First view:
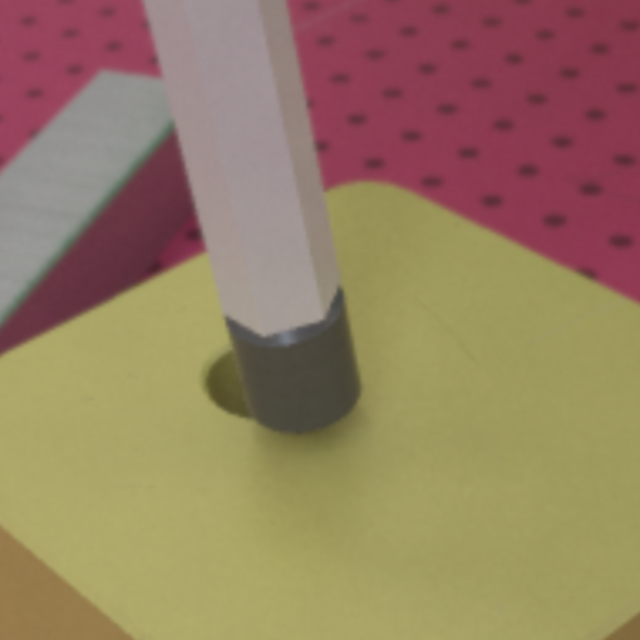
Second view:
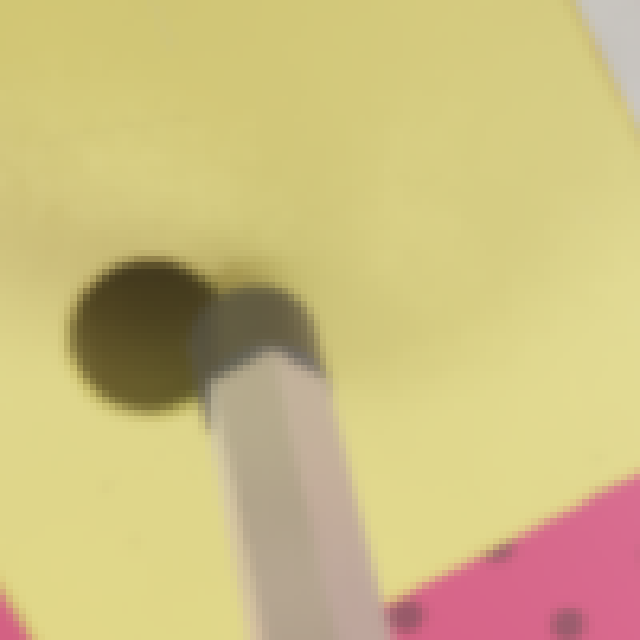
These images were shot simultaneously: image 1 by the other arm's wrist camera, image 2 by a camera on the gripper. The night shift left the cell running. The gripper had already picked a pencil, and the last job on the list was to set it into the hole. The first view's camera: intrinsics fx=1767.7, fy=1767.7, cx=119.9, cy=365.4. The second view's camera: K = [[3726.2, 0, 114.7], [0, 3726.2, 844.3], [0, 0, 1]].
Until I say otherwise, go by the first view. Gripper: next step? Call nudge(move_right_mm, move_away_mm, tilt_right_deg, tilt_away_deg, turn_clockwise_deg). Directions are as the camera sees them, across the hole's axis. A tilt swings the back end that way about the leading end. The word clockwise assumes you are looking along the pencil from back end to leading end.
nudge(-2.6, 7.6, 8, 4, 0)
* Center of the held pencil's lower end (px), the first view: (305, 401)
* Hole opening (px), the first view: (275, 375)
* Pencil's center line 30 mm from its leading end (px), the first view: (240, 113)
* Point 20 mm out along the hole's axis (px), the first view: (266, 185)
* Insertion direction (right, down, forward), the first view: [0.09, 0.81, 0.59]
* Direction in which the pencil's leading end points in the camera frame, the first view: [0.23, 0.75, 0.62]
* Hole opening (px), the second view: (150, 338)
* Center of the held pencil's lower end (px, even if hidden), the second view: (252, 336)
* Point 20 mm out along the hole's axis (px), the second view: (161, 428)
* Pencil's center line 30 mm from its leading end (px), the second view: (296, 534)
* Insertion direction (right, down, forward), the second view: [-0.03, -0.46, 0.89]
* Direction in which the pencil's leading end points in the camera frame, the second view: [-0.07, -0.59, 0.81]
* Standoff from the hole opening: 2.6 mm
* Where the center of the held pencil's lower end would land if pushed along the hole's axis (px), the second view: (250, 325)
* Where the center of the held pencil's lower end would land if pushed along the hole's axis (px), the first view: (306, 425)
